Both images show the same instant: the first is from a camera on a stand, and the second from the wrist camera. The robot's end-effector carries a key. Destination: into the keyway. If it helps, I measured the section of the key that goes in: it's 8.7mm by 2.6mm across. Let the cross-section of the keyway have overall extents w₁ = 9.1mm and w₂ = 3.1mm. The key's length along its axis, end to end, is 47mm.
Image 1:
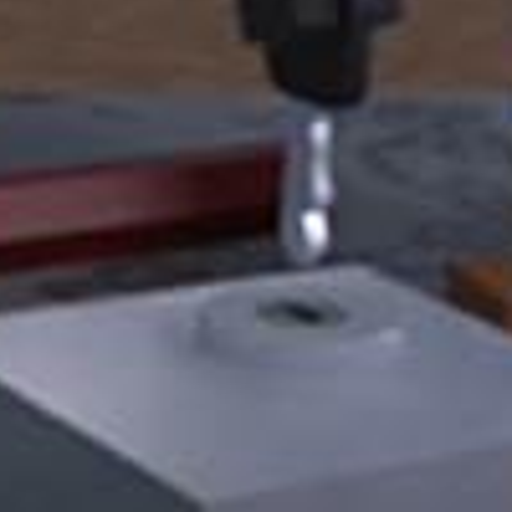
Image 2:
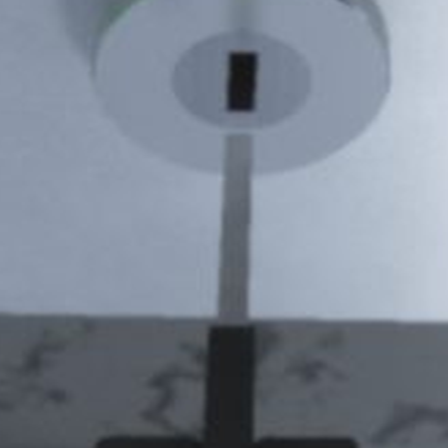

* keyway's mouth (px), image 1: (301, 313)
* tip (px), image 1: (303, 260)
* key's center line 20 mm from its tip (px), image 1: (311, 133)
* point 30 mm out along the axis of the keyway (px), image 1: (313, 122)
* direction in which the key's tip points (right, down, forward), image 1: [-0.09, 0.96, 0.26]
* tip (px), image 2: (238, 142)
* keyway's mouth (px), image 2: (241, 82)
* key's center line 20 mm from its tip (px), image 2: (232, 321)
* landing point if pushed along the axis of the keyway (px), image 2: (241, 81)
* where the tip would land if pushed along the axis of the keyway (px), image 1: (300, 313)

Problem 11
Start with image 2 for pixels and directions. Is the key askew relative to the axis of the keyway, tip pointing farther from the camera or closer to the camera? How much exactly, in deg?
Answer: 0°
